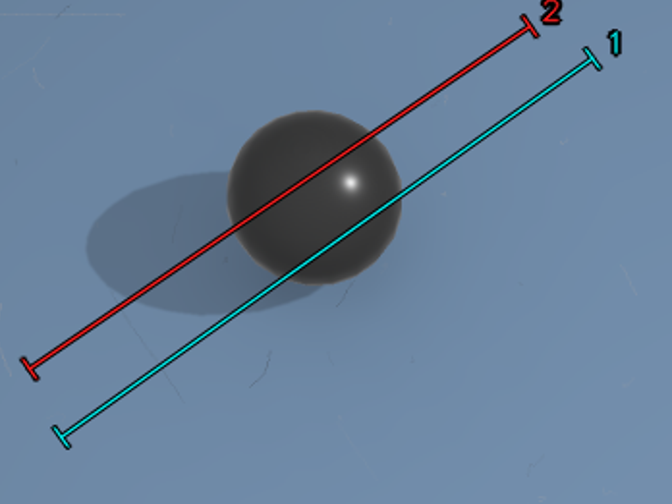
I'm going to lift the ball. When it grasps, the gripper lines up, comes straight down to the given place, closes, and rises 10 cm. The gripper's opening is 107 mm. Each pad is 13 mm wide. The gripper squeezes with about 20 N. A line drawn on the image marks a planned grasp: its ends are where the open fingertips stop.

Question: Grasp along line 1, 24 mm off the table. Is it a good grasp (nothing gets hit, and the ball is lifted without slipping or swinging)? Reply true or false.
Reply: false
